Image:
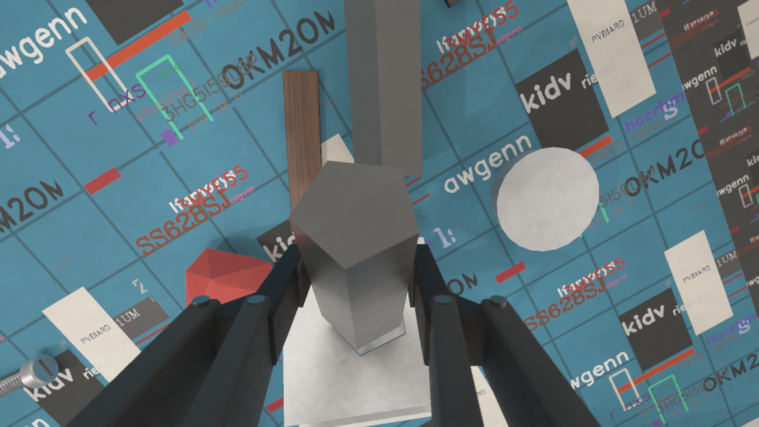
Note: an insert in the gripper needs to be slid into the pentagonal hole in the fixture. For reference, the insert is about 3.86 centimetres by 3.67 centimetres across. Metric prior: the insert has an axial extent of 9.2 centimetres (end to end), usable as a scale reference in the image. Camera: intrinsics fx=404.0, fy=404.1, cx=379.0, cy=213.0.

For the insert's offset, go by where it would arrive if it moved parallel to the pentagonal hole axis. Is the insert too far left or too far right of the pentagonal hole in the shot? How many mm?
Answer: Left, 2.5 mm
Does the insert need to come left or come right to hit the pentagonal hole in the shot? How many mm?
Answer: Right, 2.5 mm
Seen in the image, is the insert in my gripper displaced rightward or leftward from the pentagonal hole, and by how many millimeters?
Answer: Leftward, 2.5 mm
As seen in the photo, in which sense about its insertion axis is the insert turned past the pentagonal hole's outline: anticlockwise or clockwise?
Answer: anticlockwise
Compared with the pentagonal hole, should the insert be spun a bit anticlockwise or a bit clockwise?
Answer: clockwise
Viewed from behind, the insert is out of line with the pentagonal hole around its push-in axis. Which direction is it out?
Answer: Counterclockwise
